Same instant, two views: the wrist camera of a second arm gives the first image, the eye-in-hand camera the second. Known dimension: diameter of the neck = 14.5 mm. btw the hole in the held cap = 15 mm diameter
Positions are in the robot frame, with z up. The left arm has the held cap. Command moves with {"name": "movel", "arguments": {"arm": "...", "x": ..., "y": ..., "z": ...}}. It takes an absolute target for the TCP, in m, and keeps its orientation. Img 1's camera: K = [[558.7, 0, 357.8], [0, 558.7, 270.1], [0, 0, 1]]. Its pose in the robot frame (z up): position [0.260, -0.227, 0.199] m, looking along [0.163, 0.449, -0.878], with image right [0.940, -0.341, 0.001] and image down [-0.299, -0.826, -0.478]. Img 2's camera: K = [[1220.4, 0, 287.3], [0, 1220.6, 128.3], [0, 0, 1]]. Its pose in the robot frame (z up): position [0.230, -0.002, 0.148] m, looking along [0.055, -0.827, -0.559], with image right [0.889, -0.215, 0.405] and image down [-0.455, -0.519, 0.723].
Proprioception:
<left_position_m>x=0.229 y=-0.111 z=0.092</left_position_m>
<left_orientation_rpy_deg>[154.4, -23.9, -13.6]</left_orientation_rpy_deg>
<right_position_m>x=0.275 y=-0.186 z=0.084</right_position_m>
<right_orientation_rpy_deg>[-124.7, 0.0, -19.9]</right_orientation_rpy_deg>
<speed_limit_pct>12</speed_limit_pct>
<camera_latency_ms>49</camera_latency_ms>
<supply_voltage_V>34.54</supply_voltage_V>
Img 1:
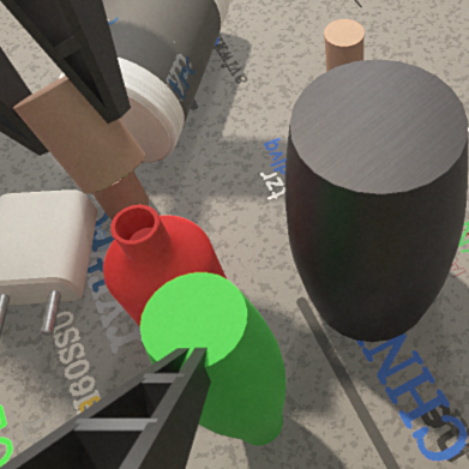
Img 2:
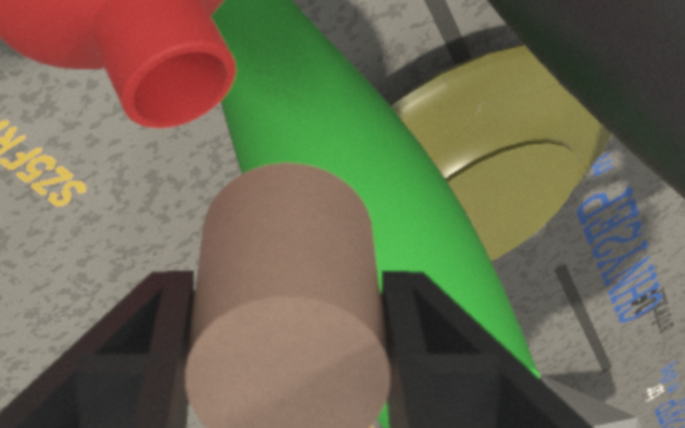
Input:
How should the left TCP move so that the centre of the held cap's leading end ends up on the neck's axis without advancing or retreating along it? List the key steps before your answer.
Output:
Now at x=0.229 y=-0.111 z=0.092
Move by x=-0.003 y=0.001 z=0.000
x: 0.229 - 0.003 = 0.226
y: -0.111 + 0.001 = -0.110
z: 0.092 + 0.000 = 0.092
Answer: {"name": "movel", "arguments": {"arm": "left", "x": 0.226, "y": -0.110, "z": 0.092}}
